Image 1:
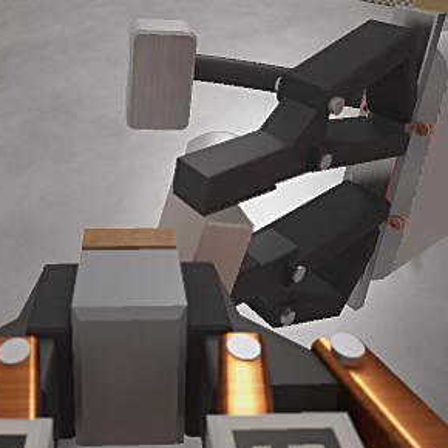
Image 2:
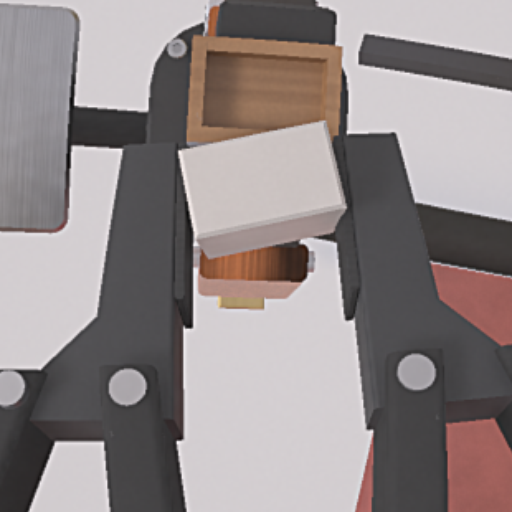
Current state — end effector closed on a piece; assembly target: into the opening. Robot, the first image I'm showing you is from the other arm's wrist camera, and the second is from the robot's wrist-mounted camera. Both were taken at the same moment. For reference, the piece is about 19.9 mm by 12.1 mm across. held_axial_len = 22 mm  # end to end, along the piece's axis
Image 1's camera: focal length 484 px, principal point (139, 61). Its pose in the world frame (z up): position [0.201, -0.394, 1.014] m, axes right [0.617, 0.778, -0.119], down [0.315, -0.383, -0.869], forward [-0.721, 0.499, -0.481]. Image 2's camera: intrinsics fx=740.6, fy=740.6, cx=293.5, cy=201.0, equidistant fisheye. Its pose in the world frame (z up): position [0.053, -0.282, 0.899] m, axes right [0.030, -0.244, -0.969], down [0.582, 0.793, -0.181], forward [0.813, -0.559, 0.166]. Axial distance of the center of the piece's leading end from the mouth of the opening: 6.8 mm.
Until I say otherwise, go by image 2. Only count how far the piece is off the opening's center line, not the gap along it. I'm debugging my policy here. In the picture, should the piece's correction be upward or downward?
Upward
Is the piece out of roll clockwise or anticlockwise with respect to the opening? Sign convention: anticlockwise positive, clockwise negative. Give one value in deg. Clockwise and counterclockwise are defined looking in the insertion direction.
14
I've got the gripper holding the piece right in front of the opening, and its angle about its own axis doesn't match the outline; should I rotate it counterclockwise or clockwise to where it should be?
Rotate it 14° clockwise.
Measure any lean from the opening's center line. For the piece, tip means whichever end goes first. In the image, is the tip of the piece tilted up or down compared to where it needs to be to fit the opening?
down
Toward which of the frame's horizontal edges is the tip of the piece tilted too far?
Toward the bottom edge
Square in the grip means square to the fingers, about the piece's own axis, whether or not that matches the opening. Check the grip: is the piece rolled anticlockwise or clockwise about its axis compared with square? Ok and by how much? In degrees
anticlockwise, 9 degrees
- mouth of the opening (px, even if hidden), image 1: (129, 285)
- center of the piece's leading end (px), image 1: (218, 263)
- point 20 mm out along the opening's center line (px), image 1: (129, 232)
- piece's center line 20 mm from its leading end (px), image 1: (187, 211)
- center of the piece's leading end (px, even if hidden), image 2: (263, 209)
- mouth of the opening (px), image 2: (265, 91)
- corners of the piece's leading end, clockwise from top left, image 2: (198, 188), (313, 164), (328, 230), (211, 255)
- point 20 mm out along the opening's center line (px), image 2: (279, 75)
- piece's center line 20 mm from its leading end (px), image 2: (261, 181)
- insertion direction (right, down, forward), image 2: [-0.14, -0.03, 0.99]
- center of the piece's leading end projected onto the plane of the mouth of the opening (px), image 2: (259, 207)
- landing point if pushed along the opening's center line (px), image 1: (224, 283)
